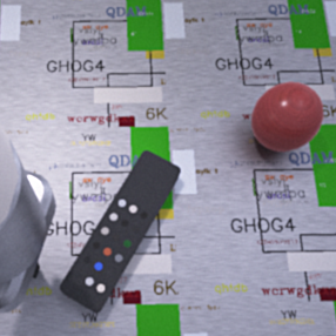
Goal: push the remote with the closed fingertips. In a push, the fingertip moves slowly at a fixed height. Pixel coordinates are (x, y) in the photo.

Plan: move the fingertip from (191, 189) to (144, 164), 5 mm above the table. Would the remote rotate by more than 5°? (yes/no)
yes
